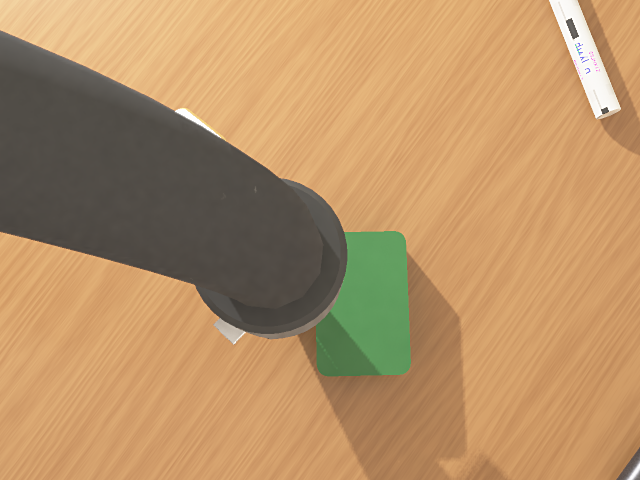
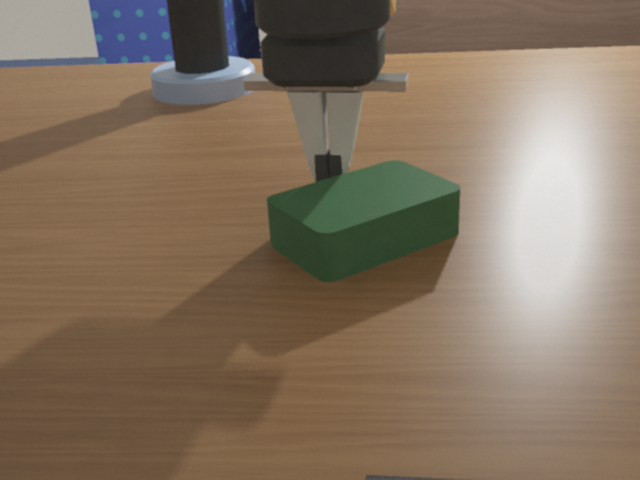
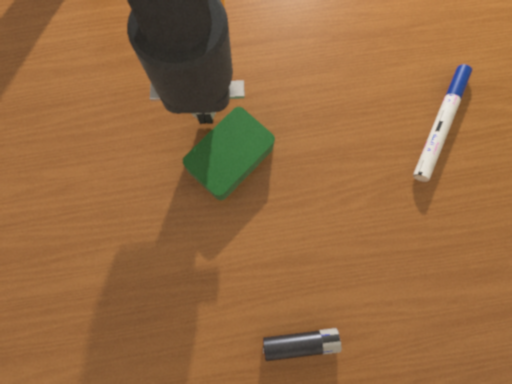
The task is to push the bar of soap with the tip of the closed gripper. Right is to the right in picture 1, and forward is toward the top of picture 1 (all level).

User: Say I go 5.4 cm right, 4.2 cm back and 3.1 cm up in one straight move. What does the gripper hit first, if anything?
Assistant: The bar of soap
